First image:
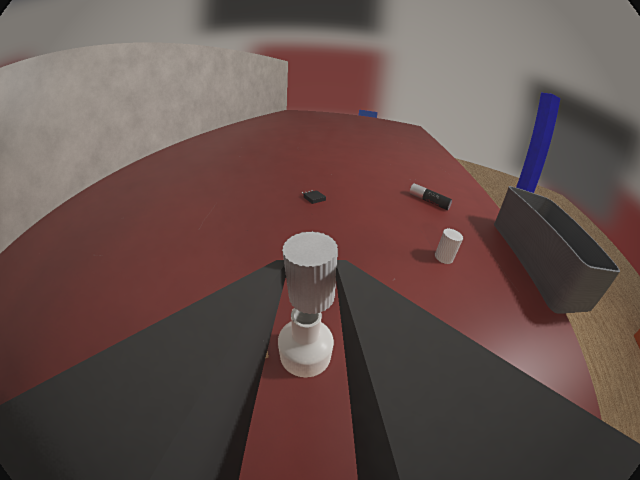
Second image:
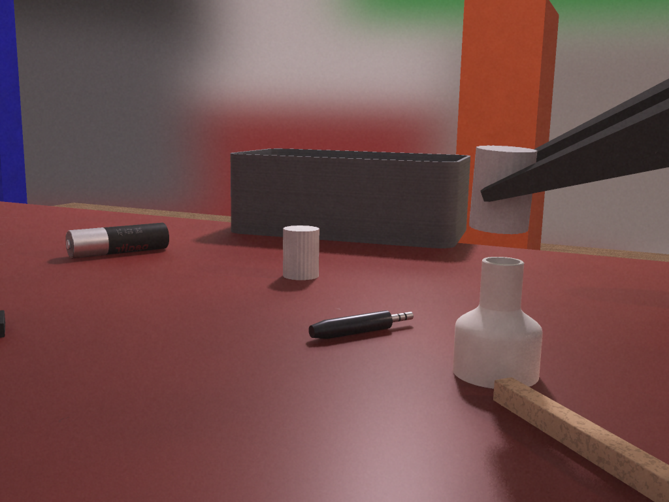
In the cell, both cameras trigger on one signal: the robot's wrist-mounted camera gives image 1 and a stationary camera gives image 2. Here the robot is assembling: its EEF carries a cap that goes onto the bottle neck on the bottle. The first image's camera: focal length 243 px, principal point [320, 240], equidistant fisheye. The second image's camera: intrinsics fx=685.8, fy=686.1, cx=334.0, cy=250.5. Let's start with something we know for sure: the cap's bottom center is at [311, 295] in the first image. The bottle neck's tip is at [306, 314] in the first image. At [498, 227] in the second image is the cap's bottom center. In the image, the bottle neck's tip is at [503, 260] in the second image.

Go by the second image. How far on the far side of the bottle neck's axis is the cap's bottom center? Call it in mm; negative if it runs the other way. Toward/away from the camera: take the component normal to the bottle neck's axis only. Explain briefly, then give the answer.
The second image: bottom at [498, 227], bottle neck at [503, 260]
The first image: bottom at [311, 295], bottle neck at [306, 314]
Let g be the gap along the axis, d the offset away from the second image's camera, and s the offset to the right in the second image
s ≈ -2.5 mm
In the second image it looks 12.1 mm out along the axis: 0.98 g + 0.2 d = 12.1
In the first image it looks 2.3 mm across the axis (right is positive): 0.99 d - 0.11 s = 2.3
Solving: g = 11.9 mm, d = 2.0 mm
Answer: 2.0
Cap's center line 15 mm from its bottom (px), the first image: [310, 272]
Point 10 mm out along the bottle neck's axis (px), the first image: [306, 301]
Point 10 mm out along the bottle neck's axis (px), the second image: [504, 233]
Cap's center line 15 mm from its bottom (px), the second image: [502, 186]
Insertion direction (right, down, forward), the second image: [-0.02, 0.98, 0.19]
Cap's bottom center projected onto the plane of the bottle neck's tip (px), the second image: [496, 259]
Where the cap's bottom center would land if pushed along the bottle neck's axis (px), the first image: [311, 311]
